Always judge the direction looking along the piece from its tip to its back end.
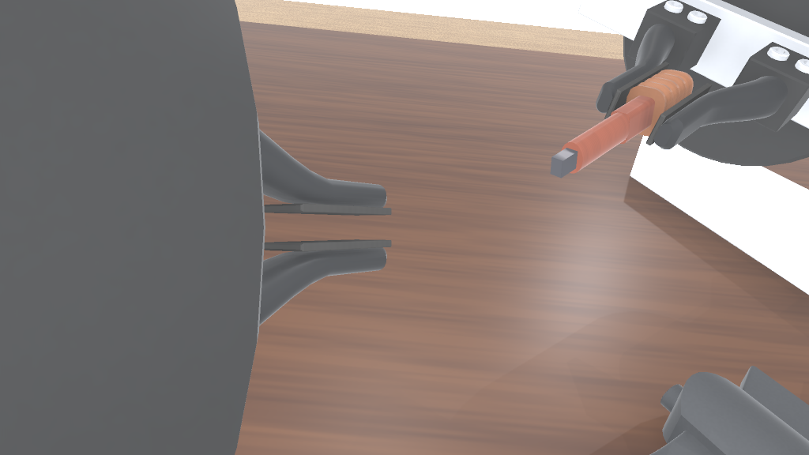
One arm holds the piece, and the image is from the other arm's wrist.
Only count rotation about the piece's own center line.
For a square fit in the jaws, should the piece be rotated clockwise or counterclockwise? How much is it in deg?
16 deg clockwise

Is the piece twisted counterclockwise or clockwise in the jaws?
Counterclockwise
